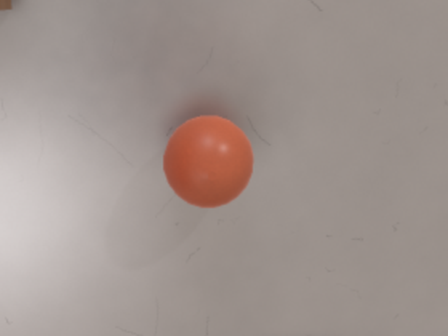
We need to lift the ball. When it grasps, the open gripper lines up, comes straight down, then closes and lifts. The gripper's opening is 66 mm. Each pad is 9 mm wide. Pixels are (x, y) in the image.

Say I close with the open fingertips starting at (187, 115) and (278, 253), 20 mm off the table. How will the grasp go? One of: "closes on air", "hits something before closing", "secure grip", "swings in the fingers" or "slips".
secure grip
